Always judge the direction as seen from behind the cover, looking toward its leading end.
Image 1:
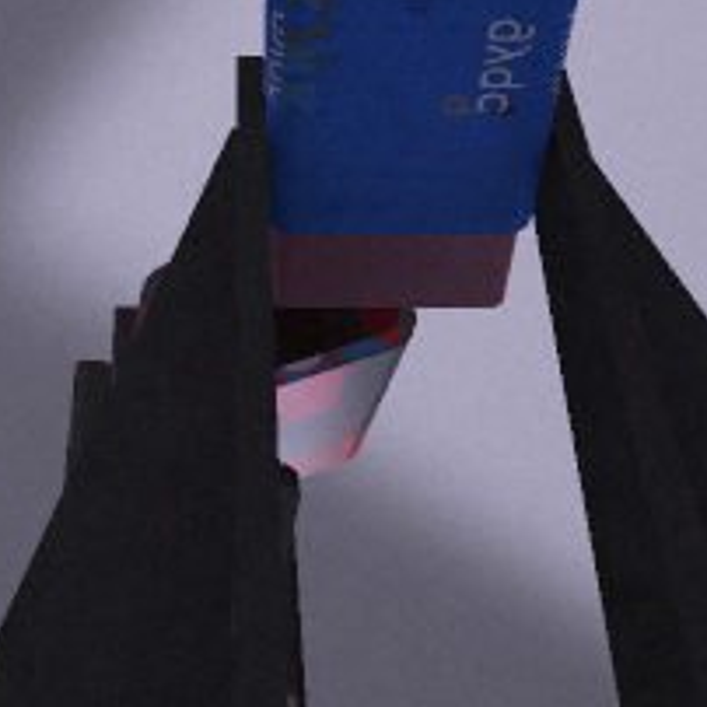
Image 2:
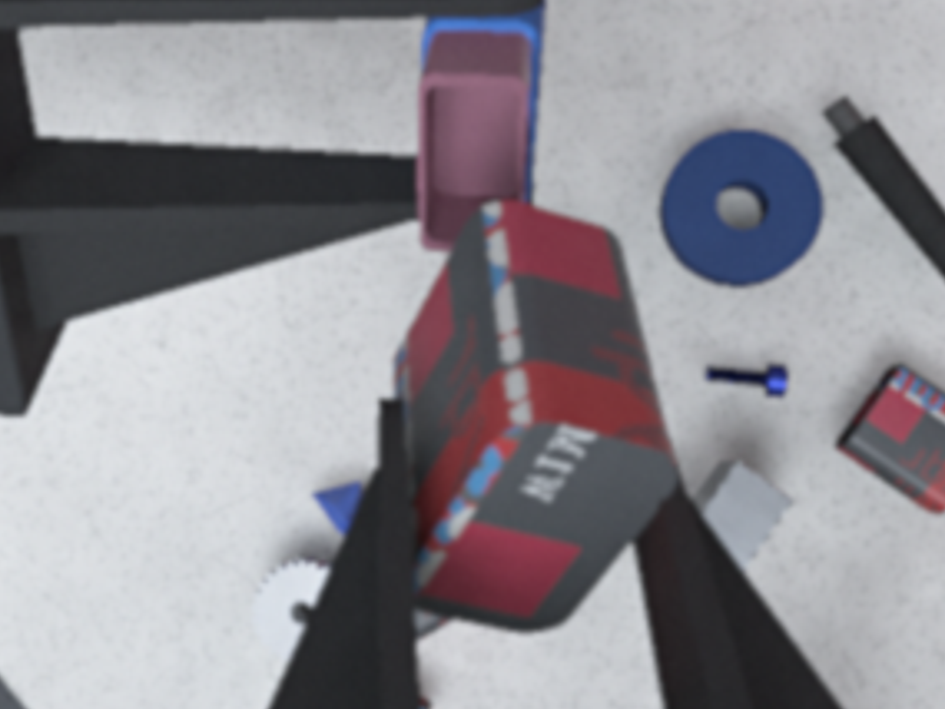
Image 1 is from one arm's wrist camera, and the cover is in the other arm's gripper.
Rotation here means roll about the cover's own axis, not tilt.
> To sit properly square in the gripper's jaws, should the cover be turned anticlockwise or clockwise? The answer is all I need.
anticlockwise
